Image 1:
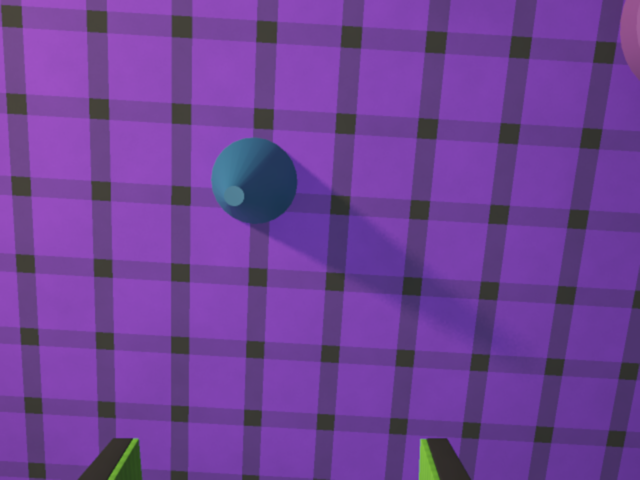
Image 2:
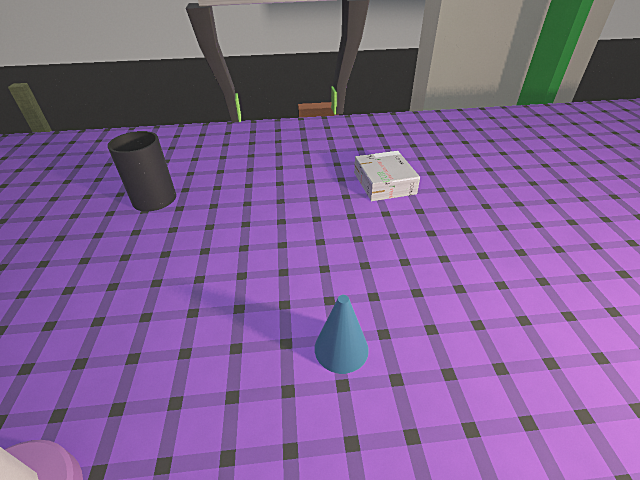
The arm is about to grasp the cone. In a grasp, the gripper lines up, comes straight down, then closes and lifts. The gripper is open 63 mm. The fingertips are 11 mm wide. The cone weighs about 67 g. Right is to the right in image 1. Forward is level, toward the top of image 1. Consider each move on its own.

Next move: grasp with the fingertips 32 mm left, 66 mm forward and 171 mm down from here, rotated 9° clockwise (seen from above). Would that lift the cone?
No.

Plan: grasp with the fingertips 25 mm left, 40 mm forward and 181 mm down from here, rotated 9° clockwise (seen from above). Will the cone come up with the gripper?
Yes.

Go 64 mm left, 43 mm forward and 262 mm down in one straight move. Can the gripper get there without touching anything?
No

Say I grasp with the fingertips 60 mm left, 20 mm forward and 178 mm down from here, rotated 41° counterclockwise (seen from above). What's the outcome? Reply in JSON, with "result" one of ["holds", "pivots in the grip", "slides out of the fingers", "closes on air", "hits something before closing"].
{"result": "hits something before closing"}

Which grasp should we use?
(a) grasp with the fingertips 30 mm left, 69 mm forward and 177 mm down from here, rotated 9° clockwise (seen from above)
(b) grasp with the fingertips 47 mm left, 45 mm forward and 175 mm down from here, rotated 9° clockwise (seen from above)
(b)

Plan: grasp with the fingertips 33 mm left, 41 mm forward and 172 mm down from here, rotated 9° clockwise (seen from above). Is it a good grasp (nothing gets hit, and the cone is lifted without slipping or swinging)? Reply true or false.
true

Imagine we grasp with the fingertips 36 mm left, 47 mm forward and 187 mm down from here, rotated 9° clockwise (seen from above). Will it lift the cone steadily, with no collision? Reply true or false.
true

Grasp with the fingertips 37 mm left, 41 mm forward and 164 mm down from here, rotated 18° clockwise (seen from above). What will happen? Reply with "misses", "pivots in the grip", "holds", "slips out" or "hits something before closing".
holds

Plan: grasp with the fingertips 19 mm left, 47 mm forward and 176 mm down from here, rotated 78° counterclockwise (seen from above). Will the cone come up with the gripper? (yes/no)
no

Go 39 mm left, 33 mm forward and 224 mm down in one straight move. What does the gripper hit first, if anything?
The cone

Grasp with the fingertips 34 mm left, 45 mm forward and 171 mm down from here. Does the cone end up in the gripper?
Yes.
